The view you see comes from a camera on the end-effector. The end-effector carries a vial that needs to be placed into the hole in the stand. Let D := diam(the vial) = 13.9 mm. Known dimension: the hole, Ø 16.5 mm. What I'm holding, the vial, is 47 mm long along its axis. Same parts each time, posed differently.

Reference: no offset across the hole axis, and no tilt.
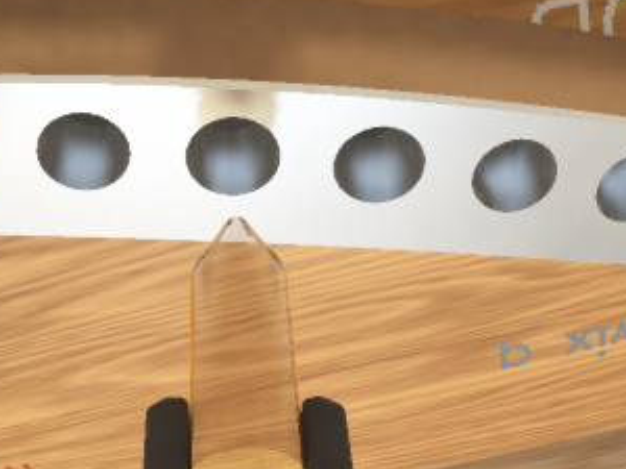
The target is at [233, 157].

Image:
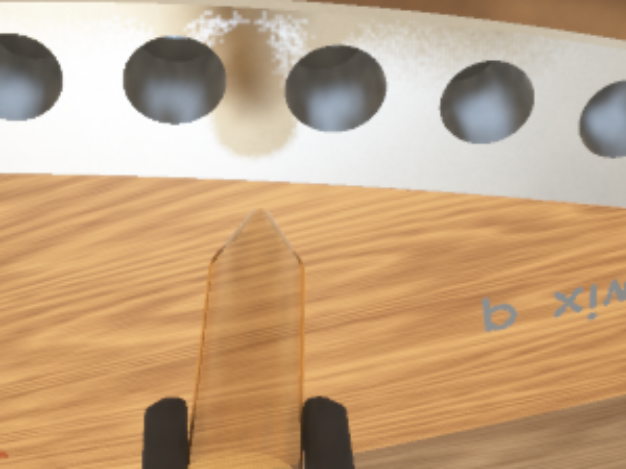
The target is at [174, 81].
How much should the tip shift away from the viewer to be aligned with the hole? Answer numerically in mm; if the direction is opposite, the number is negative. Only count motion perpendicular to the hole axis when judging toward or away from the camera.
-15.3
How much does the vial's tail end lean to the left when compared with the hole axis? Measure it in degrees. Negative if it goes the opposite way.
5.1
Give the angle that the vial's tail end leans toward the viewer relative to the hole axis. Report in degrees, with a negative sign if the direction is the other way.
-1.6

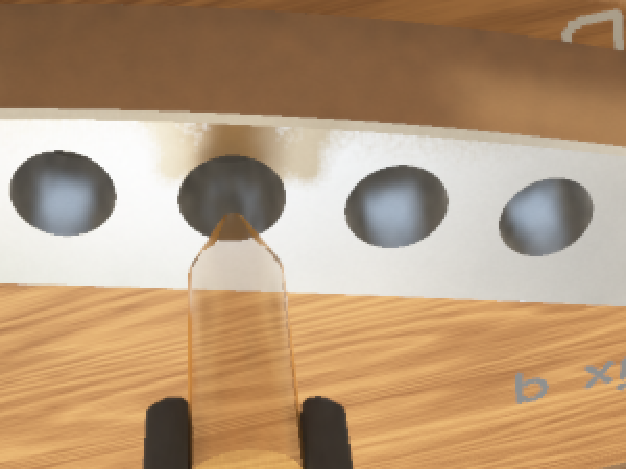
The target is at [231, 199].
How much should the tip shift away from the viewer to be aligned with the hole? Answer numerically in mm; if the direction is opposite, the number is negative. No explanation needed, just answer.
-4.0
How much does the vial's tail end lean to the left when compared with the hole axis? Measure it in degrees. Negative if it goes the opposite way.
-0.4
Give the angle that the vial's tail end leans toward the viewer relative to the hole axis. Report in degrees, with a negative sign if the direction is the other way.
-0.8

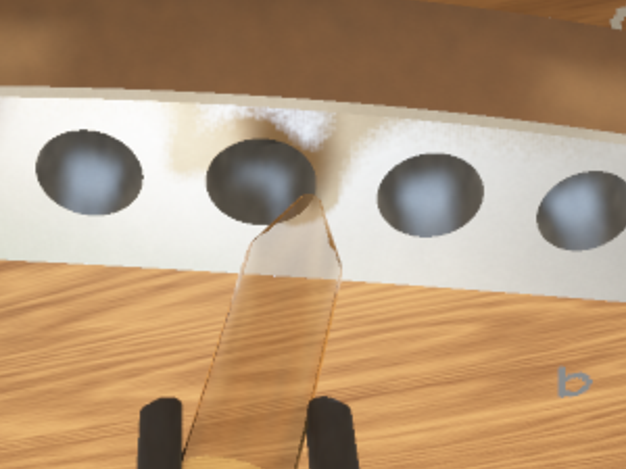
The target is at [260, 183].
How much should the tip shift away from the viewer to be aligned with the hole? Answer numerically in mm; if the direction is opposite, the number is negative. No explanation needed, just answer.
-3.1
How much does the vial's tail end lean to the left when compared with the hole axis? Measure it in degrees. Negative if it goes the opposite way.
11.8
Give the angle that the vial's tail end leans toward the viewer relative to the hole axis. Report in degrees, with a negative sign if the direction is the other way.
-6.0

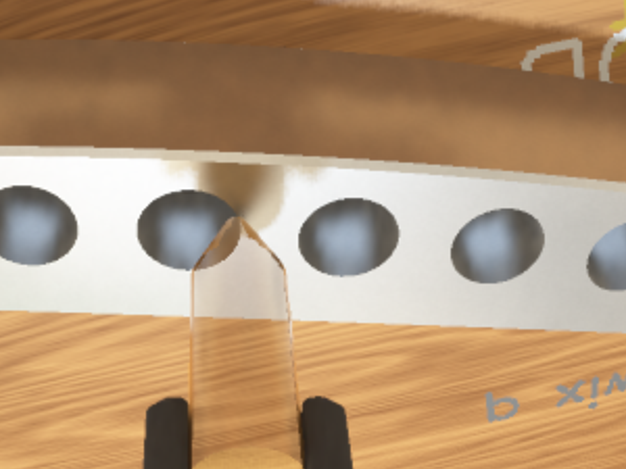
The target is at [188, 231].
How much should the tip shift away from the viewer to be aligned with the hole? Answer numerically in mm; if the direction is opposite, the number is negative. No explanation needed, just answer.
2.1
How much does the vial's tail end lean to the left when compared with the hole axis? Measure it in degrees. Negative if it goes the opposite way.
0.0
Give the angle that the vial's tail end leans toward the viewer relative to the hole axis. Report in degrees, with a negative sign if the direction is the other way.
0.0

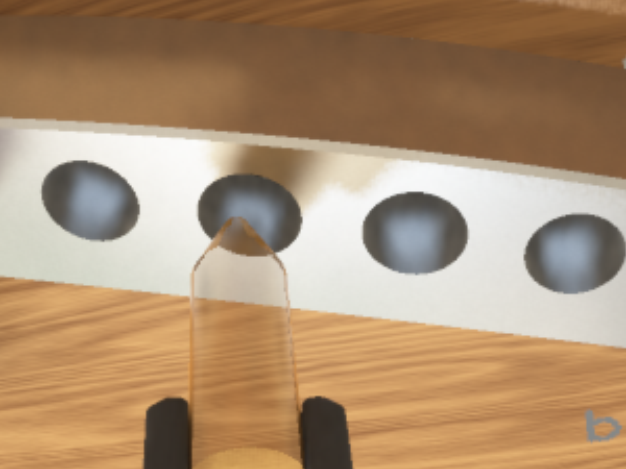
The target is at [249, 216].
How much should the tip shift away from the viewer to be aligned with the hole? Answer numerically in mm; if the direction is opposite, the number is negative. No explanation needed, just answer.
-1.5
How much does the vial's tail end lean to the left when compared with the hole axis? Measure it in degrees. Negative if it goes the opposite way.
-10.4
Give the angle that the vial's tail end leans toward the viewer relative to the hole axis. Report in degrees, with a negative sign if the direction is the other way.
2.8

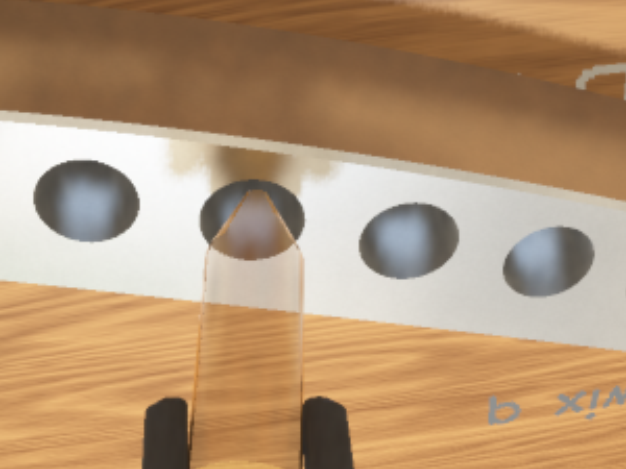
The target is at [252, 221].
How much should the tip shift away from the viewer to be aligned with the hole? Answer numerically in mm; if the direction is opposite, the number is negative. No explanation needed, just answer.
5.1
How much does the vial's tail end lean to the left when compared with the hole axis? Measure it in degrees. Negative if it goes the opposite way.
3.7
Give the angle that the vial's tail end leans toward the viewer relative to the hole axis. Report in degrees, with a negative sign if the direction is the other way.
-6.6

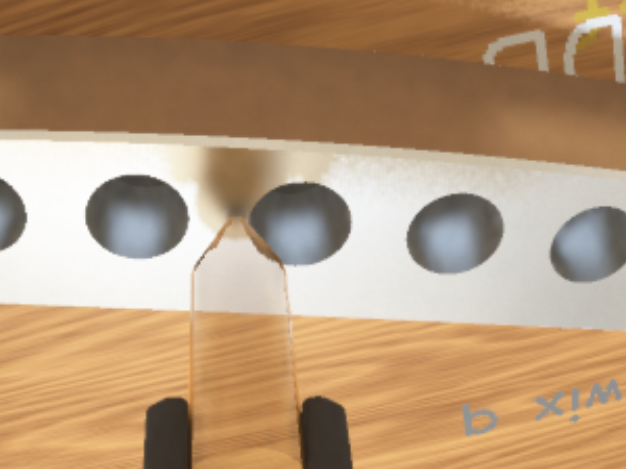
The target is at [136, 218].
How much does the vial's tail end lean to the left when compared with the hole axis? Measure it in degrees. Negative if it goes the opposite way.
-0.5
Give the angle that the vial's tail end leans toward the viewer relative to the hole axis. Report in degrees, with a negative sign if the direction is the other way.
-3.1
